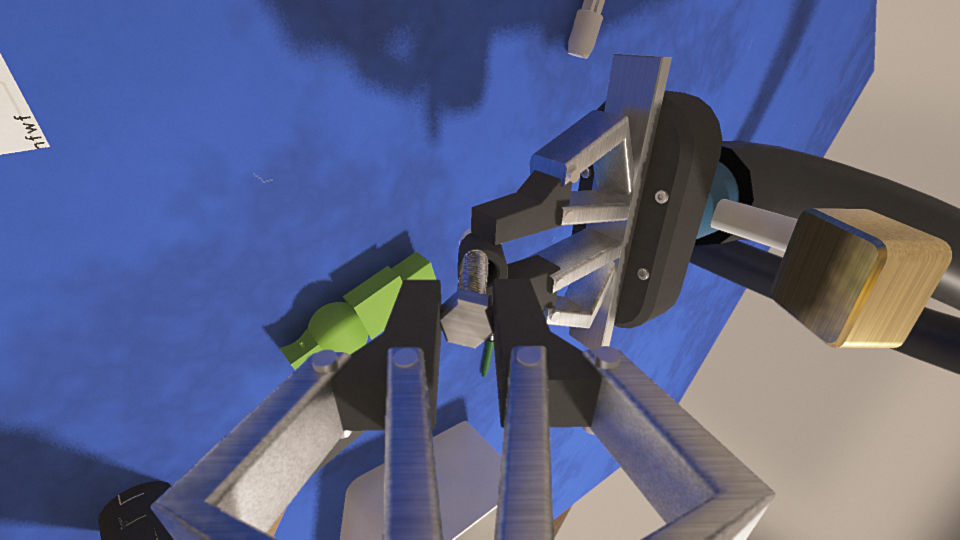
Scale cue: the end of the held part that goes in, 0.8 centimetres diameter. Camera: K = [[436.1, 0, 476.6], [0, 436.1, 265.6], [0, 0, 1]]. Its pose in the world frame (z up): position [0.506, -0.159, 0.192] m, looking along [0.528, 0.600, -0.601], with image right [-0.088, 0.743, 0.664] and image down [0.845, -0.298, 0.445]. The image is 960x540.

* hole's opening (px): (482, 272)
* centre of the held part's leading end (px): (475, 260)
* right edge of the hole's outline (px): (497, 271)
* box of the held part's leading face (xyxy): [463, 249, 488, 271]
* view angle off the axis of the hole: 20 degrees
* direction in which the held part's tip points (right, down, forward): [0.06, -0.44, 0.90]
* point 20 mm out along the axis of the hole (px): (485, 297)
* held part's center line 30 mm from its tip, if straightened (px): (478, 298)
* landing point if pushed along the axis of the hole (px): (475, 258)
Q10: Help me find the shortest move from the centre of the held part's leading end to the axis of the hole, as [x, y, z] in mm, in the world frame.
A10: [4.6, 1.3, 2.6]
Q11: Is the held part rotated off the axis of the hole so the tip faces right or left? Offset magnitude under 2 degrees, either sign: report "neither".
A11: right
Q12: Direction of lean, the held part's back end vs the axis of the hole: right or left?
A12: left
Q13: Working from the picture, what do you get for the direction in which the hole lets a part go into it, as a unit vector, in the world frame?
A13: [0.22, 0.65, -0.73]
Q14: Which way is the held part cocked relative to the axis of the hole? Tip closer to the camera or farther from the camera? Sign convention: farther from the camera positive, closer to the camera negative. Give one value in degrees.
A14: -6
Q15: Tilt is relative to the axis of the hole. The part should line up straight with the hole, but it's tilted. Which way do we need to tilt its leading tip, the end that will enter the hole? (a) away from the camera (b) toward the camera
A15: a
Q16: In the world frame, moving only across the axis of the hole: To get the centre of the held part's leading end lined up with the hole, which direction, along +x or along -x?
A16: +x
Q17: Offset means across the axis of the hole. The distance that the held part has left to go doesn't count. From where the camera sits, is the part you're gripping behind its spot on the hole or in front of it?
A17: In front
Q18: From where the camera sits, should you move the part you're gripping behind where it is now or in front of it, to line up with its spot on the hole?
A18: Behind
